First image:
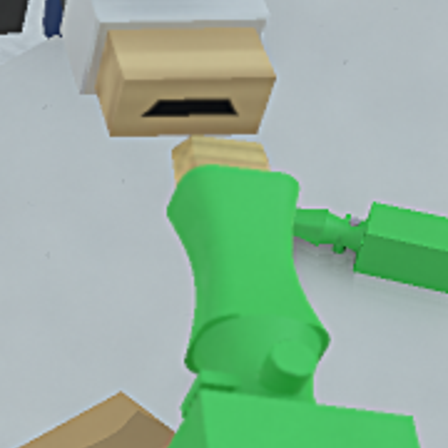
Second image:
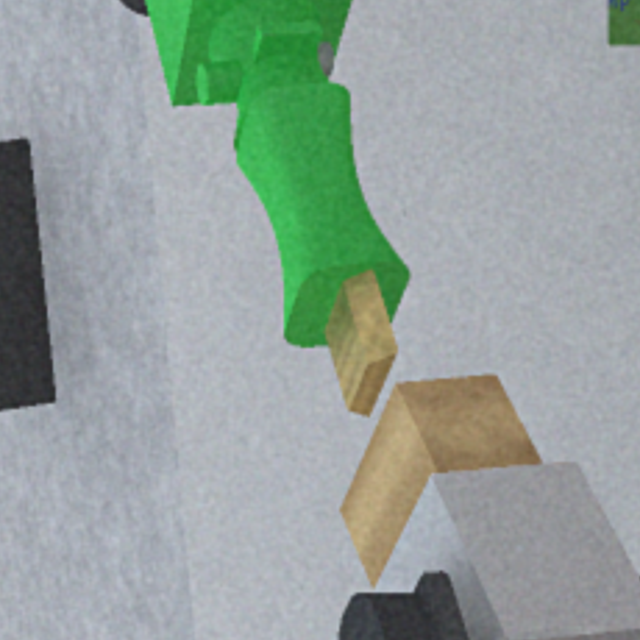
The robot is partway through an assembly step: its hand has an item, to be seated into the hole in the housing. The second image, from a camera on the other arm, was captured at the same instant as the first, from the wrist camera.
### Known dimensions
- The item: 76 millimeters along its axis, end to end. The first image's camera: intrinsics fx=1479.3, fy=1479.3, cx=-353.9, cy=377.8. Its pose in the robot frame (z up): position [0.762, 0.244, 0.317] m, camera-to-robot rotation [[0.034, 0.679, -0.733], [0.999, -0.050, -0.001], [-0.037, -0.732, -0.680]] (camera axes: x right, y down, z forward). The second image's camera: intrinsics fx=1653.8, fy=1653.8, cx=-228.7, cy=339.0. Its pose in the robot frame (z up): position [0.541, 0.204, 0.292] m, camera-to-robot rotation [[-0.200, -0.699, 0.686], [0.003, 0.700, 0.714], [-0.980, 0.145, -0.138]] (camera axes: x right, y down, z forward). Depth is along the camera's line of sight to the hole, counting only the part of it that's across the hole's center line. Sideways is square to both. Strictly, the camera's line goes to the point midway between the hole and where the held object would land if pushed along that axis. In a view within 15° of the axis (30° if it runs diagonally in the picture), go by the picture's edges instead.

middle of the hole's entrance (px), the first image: [191, 107]
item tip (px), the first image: [223, 146]
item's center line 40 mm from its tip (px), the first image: [269, 435]
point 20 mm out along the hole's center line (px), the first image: [235, 224]
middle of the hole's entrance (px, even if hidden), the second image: [414, 444]
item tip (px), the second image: [370, 387]
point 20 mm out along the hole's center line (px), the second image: [332, 270]
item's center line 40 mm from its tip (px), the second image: [268, 51]
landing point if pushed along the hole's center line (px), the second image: [402, 457]
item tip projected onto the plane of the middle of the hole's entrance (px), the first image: [206, 103]

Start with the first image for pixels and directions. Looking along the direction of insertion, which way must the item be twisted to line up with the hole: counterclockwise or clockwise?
counterclockwise

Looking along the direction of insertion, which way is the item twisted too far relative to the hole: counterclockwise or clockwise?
clockwise

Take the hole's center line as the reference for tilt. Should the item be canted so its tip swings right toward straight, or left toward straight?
Left

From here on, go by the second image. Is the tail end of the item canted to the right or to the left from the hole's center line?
right

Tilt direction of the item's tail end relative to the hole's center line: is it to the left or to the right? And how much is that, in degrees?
right, 6 degrees

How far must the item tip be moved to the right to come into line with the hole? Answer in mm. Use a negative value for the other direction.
1.2
